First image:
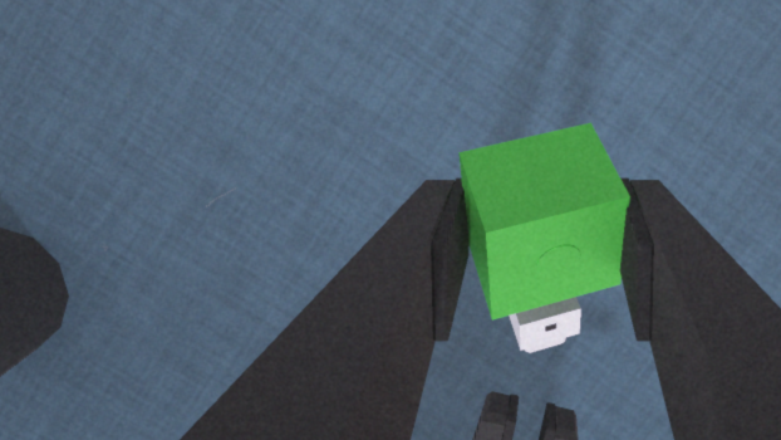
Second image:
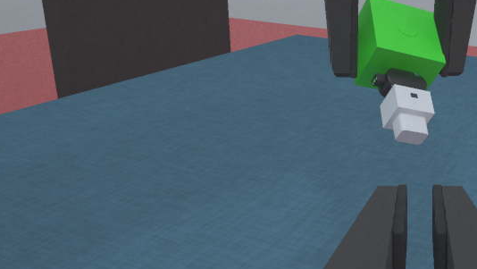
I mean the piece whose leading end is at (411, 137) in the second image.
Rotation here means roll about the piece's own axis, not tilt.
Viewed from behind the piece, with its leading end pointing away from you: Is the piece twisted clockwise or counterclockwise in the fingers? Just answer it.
counterclockwise

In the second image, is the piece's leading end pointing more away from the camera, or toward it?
toward
